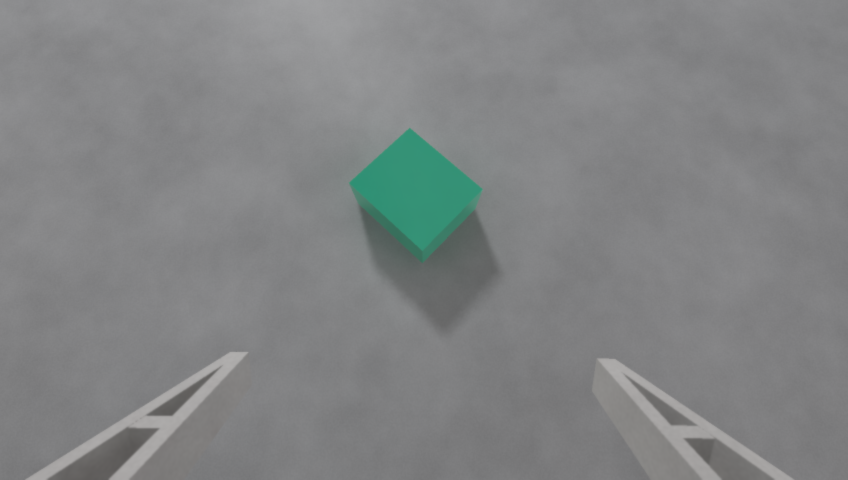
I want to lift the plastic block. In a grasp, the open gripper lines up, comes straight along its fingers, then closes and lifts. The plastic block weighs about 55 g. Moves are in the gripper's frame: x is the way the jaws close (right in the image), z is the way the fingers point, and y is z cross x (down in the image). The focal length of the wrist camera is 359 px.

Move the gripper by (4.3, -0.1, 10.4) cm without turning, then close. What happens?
A finger hits the plastic block on the way in.
